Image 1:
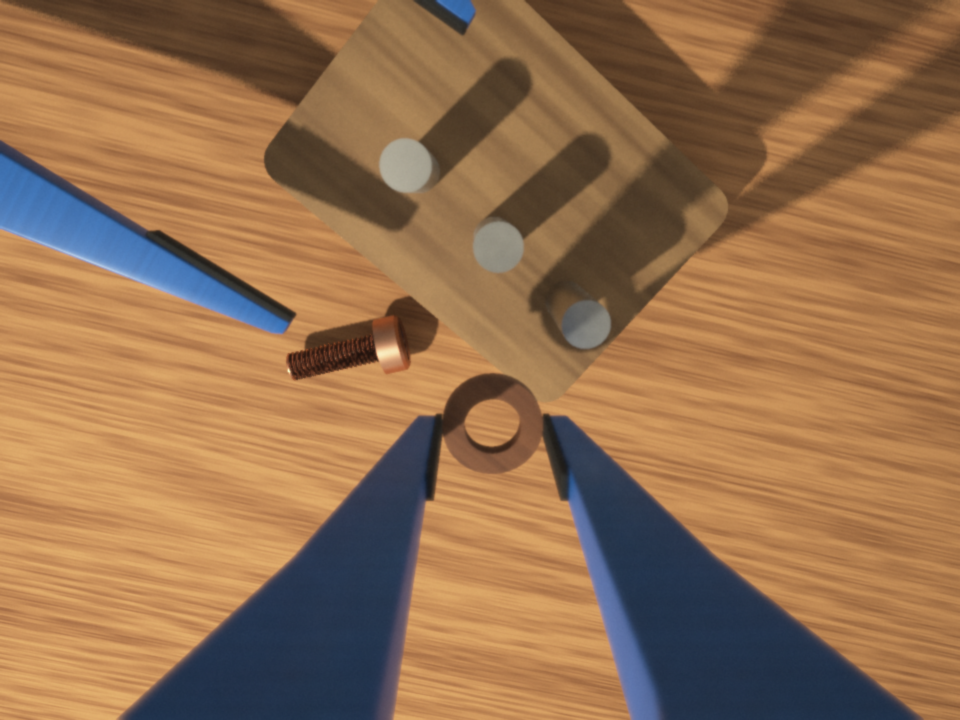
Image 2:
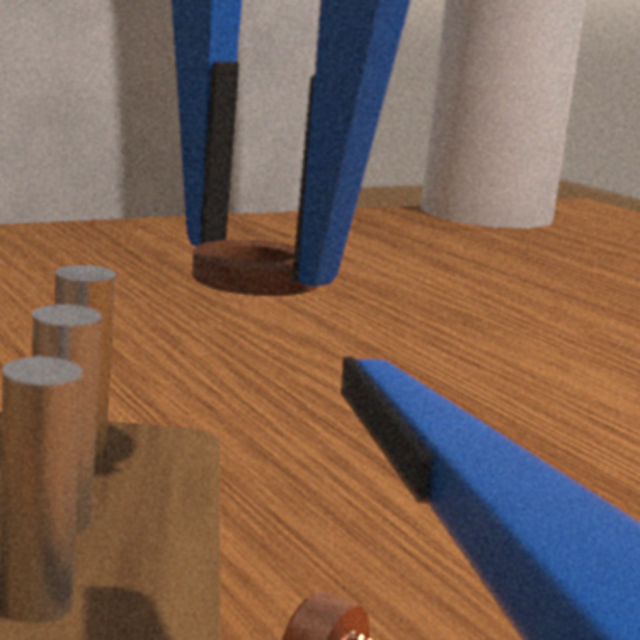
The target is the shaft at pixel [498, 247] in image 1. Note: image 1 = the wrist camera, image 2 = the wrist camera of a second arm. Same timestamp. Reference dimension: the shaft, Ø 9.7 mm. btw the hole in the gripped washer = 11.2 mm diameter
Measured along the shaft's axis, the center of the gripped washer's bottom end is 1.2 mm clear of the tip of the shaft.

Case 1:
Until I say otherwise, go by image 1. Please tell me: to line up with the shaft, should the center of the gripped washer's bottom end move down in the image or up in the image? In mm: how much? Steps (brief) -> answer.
Leading end at (491, 420), shaft at (498, 247)
Gap along the axis ≈ 1.2 mm
Pushed straight on, it lands at (491, 418)
Its miss has a component of 170.7 px down in the image
Scale that way ≈ 4.97 px/mm
Offset = 170.7 / 4.97 = 34.3 mm
So: 34.3 mm up
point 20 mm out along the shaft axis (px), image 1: (502, 256)
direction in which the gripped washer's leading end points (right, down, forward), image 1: [-0.03, -0.23, 0.97]
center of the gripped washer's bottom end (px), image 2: (255, 279)
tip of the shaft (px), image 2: (67, 314)
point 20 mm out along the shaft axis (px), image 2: (72, 174)
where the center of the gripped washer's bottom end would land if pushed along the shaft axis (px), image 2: (255, 287)
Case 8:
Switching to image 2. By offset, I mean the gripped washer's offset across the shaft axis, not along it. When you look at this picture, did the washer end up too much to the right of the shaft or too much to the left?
right
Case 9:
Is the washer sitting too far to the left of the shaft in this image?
No
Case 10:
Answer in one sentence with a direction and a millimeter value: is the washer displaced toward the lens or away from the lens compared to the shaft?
It is displaced 20.9 mm away from the lens.
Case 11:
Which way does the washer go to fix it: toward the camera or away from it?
Toward the camera, 20.9 mm.
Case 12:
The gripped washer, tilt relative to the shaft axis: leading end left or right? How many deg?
1° right
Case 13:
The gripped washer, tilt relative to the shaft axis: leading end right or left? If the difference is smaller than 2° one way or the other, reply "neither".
neither
